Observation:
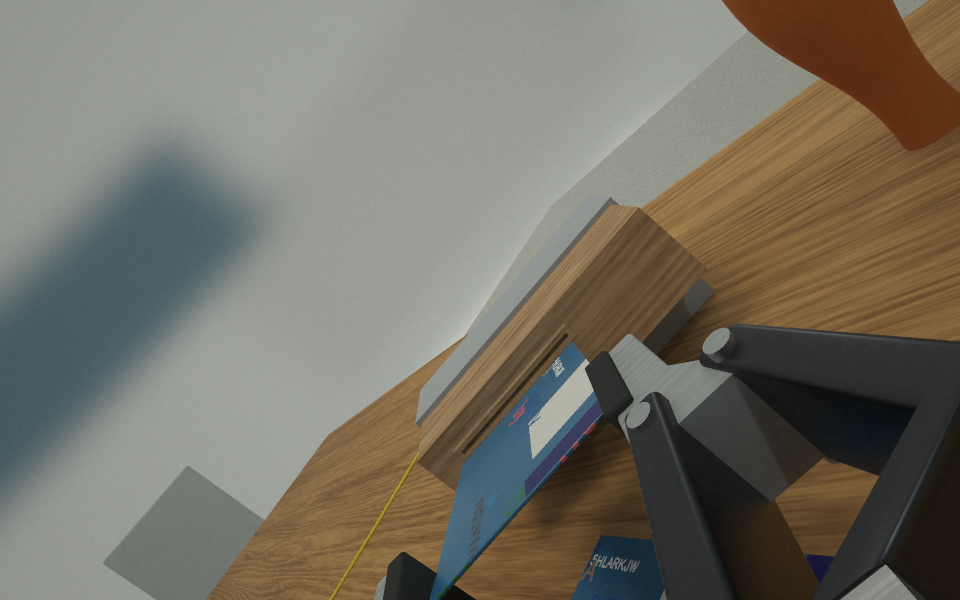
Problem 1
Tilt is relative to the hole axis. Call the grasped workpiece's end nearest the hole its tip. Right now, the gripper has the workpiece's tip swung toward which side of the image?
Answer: Right
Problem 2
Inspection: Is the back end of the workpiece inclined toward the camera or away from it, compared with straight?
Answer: The back end is inclined 8° toward the camera.
